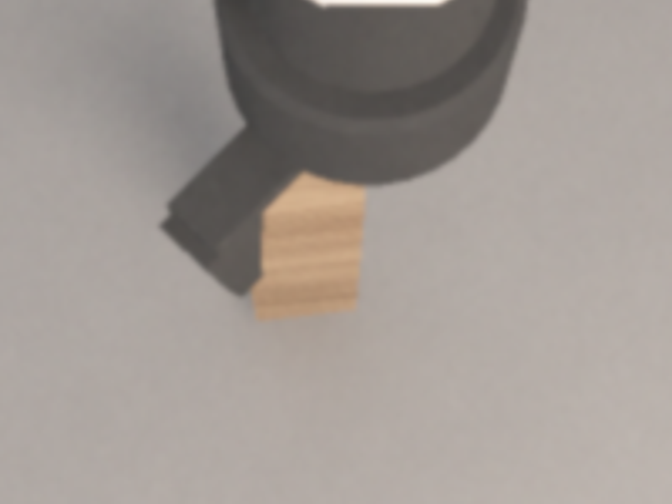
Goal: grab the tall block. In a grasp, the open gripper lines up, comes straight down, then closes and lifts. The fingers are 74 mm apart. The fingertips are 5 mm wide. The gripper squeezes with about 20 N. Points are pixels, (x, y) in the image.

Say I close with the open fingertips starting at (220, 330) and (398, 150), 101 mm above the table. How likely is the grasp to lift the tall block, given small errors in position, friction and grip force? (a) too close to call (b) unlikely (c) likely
a
